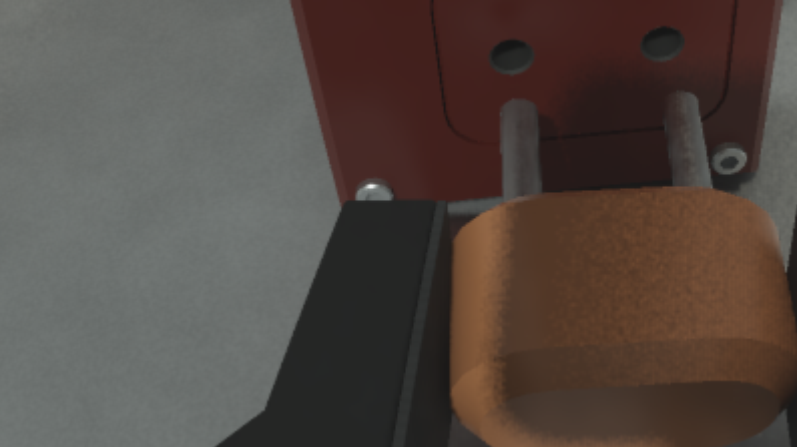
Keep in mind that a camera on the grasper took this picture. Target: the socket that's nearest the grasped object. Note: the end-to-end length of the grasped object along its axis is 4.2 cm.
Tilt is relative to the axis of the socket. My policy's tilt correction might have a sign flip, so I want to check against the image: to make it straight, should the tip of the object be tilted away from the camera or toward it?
The tip should be tilted away from the camera.
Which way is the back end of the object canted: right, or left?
It's canted left.
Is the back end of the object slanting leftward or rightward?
It slants leftward.
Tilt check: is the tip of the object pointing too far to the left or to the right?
right
